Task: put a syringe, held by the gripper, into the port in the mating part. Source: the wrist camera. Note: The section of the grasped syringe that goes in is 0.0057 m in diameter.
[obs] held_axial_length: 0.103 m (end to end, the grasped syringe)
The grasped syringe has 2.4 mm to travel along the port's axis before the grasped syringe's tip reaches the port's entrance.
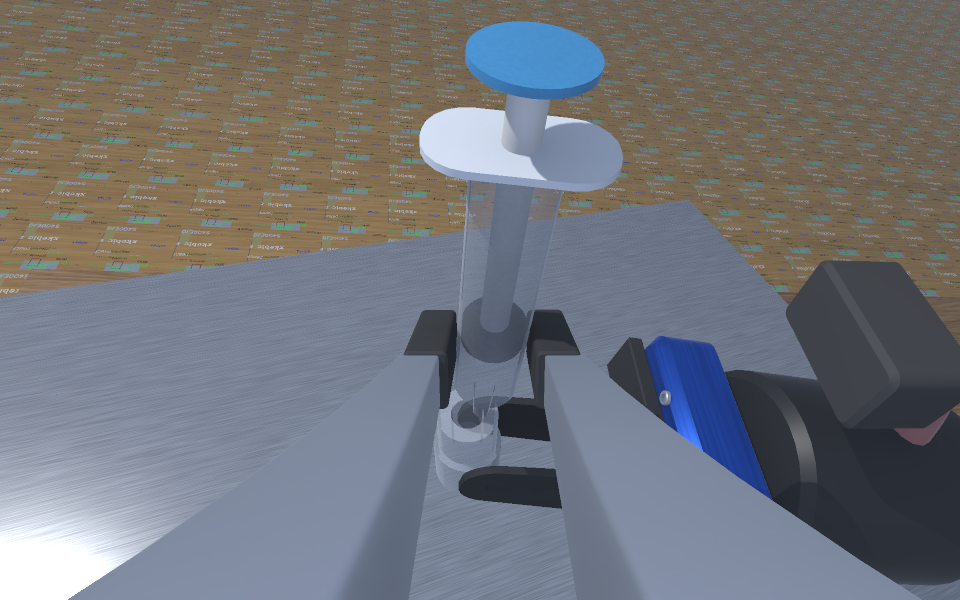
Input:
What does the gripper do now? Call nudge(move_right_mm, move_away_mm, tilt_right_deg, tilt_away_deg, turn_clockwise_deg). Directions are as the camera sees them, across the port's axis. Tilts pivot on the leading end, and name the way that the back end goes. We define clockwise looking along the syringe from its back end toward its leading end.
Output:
nudge(-3.8, 0.1, -3, 1, 0)
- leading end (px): (480, 410)
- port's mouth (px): (467, 413)
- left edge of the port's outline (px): (450, 413)
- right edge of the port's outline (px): (484, 414)
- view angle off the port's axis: 30°
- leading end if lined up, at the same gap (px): (467, 409)
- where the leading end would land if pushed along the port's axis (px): (480, 414)
